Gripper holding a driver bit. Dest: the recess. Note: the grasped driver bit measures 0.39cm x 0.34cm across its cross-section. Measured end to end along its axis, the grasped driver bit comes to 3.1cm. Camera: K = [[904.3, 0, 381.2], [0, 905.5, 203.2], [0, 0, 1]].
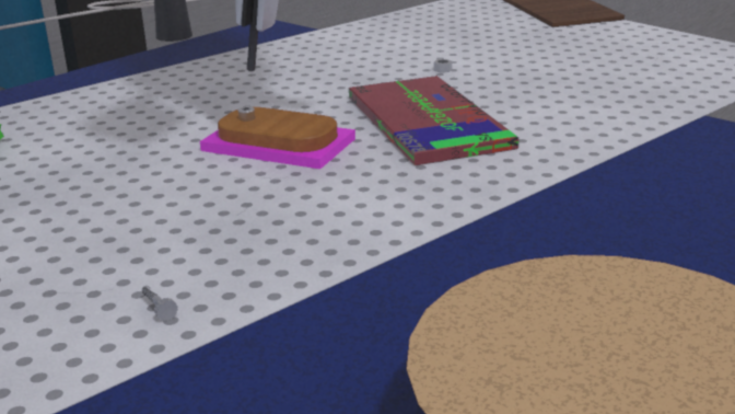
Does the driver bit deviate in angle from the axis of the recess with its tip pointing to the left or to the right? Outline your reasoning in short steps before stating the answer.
Tip at (250, 70)
10 mm back along its center line: (252, 49)
If it were straight, that would be at (248, 48)
The difference has a component of 3.5 px to the right
At about 2.26 px/mm, that's 3.5 / 2.26 = 1.5 mm
Its tail end leans asin(1.5 / 10) = 9° that way, so its tip points to the left
Answer: left
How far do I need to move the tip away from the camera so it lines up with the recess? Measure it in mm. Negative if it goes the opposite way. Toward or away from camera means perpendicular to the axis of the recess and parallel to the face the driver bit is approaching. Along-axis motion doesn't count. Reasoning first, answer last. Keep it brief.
Tip at (250, 70), recess at (246, 108)
Gap along the axis ≈ 19.1 mm
Pushed straight in, it lands at (254, 110)
Its miss has a component of 2.0 px nearer to the camera
Scale that way ≈ 0.73 px/mm
Offset = 2.0 / 0.73 = 2.7 mm
Answer: 2.7
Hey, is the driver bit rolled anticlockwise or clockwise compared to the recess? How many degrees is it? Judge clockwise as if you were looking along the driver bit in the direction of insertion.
Hard to tell from this view: probably between 11 degrees clockwise and 47 degrees anticlockwise. A closer look or another angle would help.
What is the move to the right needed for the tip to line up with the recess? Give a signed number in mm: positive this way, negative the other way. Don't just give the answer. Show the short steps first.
Tip at (250, 70), recess at (246, 108)
Gap along the axis ≈ 19.1 mm
Pushed straight in, it lands at (254, 110)
Its miss has a component of 8.1 px to the right
Scale that way ≈ 2.19 px/mm
Offset = 8.1 / 2.19 = 3.7 mm
Answer: -3.7
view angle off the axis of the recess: 71 degrees
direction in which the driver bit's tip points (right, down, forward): [-0.15, 0.85, 0.50]
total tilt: 11 degrees
